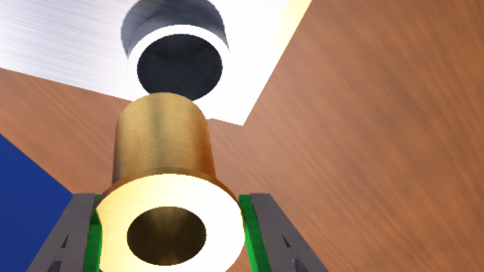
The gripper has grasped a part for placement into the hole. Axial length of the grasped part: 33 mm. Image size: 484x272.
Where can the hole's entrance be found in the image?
[179, 69]
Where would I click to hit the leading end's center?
[161, 131]
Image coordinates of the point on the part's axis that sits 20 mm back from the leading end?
[164, 190]
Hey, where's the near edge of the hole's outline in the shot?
[178, 33]
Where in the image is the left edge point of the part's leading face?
[115, 135]
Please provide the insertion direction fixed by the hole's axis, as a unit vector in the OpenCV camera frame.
[-0.05, -0.51, 0.86]
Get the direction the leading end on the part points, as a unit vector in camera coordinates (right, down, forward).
[-0.05, -0.42, 0.91]
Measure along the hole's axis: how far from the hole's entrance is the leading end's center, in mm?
27.5 mm
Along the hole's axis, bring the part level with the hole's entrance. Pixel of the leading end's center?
[159, 63]
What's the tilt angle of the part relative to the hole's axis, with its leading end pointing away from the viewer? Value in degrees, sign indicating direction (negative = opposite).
6
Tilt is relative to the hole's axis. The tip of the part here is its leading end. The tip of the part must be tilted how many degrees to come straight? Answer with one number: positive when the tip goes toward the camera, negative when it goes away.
+6°
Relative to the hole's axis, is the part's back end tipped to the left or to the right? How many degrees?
0°
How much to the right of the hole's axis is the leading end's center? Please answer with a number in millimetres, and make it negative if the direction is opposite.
-5.6
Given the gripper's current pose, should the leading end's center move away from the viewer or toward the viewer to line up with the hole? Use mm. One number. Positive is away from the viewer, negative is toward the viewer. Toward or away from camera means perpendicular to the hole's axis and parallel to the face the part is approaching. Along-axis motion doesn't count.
2.5
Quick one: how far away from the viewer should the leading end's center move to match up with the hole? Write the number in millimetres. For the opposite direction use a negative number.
2.5
